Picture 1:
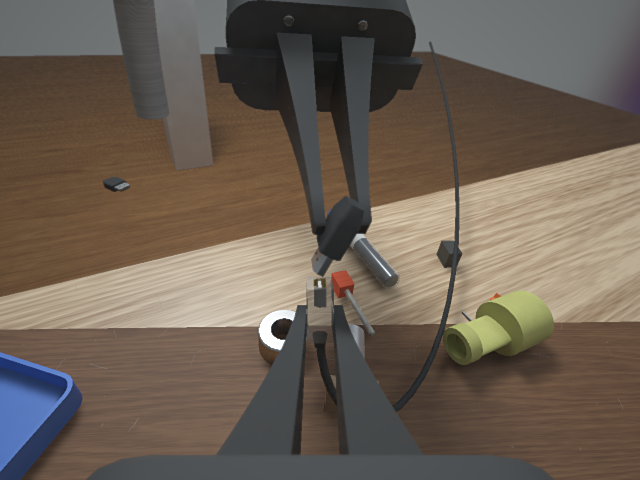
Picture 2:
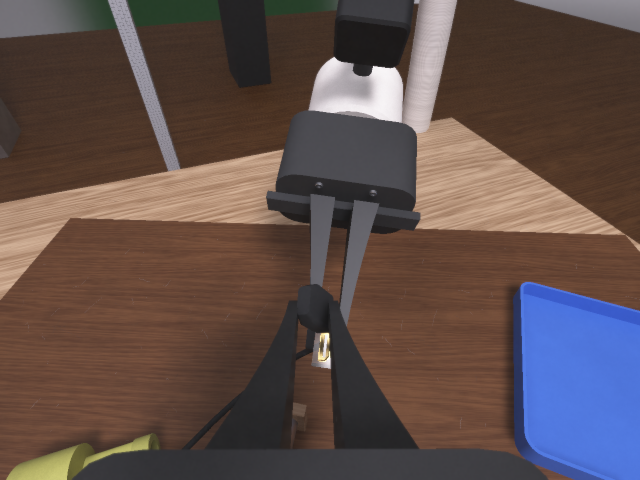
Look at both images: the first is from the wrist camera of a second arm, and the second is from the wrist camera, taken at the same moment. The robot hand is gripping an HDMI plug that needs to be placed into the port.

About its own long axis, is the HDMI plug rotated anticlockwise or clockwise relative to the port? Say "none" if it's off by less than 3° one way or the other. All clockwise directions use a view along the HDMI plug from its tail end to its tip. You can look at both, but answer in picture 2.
Anticlockwise
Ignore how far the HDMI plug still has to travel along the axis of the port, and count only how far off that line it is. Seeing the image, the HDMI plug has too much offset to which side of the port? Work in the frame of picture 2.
The right
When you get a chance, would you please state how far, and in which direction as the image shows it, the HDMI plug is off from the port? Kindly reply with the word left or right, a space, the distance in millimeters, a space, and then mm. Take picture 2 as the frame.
right 3 mm
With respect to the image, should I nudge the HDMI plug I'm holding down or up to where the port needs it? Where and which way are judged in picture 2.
down
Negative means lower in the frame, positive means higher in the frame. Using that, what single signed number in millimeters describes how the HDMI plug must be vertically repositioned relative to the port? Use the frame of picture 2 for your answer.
-13 mm
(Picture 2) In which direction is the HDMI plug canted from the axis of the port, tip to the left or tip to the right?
Right
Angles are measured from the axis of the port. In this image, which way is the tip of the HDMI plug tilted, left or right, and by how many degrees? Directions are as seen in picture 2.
Right, 27 degrees
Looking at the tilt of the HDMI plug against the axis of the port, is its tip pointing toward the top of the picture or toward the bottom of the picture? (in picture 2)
Down
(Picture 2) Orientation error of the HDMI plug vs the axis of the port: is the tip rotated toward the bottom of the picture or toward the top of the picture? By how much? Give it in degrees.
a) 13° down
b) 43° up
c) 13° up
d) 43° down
a
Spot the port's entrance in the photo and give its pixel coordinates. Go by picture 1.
(319, 282)
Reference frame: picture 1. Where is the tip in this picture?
(316, 267)
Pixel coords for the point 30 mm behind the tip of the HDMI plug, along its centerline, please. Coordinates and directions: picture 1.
(354, 203)
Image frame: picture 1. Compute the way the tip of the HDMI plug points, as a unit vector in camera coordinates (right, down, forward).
[-0.48, 0.83, 0.28]
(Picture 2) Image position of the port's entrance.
(325, 346)
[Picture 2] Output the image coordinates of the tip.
(332, 319)
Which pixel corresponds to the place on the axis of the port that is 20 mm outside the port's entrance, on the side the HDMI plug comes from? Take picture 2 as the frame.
(326, 347)
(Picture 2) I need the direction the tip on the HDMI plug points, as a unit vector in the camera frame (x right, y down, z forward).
[0.44, 0.45, 0.78]
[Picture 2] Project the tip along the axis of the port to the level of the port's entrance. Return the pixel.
(331, 320)
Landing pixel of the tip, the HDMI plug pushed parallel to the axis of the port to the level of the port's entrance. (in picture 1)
(316, 291)
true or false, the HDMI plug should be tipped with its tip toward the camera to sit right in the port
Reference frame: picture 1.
true
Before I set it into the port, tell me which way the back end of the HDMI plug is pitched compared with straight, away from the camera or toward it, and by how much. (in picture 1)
Toward the camera by 11°
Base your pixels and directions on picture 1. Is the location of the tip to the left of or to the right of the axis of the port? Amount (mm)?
Left, 1 mm
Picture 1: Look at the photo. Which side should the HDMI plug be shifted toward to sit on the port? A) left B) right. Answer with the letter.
B
